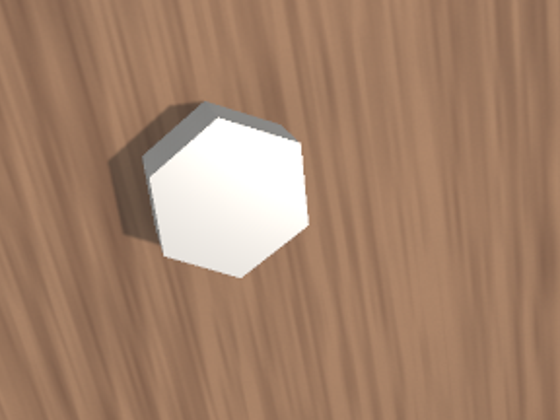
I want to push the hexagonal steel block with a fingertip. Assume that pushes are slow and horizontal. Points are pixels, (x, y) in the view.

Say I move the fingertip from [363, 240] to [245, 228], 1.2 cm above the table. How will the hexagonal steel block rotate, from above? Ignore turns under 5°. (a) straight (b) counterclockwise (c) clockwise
c
